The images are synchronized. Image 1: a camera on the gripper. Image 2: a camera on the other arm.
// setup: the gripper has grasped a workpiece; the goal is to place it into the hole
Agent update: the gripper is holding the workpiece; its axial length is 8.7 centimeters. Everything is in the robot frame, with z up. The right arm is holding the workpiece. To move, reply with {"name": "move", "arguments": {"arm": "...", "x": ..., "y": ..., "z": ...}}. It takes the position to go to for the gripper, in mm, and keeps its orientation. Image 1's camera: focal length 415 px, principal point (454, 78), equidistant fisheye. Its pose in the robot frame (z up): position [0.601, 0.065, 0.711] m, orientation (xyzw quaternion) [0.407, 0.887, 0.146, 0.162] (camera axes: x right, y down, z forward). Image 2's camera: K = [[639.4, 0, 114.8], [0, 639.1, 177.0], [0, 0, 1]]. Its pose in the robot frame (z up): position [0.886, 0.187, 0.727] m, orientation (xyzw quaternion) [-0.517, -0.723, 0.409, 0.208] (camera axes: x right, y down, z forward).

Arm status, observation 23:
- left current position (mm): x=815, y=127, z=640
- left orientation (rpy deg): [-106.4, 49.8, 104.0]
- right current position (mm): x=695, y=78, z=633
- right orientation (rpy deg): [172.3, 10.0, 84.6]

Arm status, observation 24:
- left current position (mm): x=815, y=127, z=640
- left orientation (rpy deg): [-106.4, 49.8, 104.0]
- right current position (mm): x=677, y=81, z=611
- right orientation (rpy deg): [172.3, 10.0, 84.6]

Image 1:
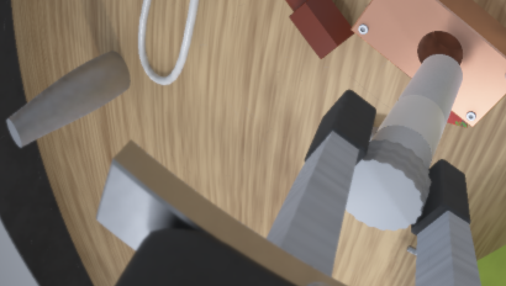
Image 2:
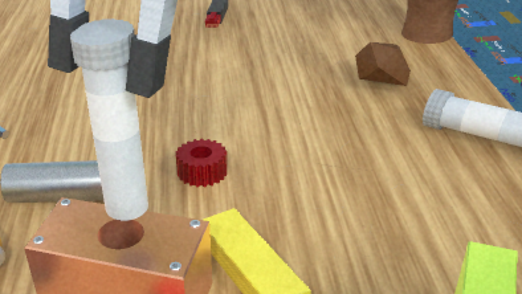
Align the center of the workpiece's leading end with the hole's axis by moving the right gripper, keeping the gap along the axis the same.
{"name": "move", "arguments": {"arm": "right", "x": 677, "y": 75, "z": 611}}

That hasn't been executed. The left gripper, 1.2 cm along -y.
{"name": "move", "arguments": {"arm": "left", "x": 815, "y": 115, "z": 640}}
